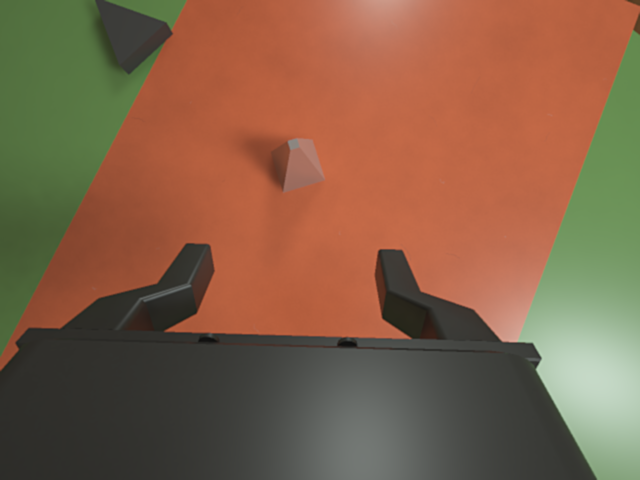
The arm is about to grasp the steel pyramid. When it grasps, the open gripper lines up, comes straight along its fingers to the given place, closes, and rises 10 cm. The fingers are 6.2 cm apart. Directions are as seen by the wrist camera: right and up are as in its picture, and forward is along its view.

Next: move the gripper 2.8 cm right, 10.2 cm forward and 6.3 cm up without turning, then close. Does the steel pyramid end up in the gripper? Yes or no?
No

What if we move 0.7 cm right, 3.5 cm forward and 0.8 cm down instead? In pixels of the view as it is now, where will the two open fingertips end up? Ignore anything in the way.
(249, 271) and (379, 275)

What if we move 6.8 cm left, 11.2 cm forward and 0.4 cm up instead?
(161, 244) and (252, 247)

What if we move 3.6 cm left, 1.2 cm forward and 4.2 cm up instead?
(133, 156) and (283, 160)

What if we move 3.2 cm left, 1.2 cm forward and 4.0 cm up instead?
(142, 159) and (292, 164)
